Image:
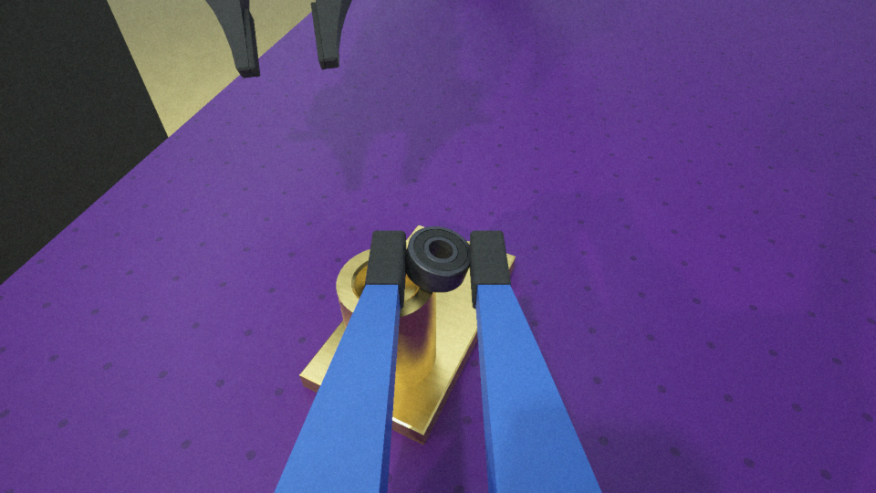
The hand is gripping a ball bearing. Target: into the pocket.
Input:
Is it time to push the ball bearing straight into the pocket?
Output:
Not yet. Tilt the ball bearing's top 12 degrees left and 5 degrees farther from the camera, pivoting on its bottom. Shift the ball bearing 13.8 mm left and 0.9 mm closer to the camera. Then slide it straight in.
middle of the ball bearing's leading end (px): (435, 267)
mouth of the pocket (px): (386, 280)
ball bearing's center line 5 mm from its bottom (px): (438, 255)
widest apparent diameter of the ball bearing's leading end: 63 px
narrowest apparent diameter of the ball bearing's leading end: 47 px
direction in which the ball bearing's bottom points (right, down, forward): [-0.22, 0.66, 0.72]
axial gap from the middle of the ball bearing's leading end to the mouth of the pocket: 3.1 mm
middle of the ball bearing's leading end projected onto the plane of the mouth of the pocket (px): (435, 274)
